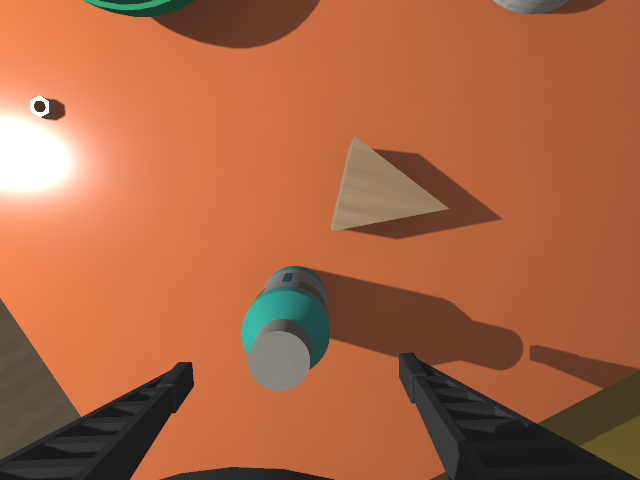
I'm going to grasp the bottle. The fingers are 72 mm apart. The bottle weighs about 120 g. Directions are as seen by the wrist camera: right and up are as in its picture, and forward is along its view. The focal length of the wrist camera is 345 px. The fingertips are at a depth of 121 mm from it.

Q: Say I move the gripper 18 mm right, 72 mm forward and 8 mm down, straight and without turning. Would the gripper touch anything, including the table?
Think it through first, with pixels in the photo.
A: Path of the gripper's tip: (296, 369) to (337, 336)
Height above the table: 142 mm to 71 mm
After 50 mm, a finger hits the bottle at (254, 351).
Answer: Yes.

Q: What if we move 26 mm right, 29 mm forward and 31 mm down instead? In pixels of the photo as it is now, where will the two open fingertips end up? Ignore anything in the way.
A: (278, 419) and (443, 412)

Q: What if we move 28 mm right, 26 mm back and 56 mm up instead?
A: (261, 206) and (523, 195)
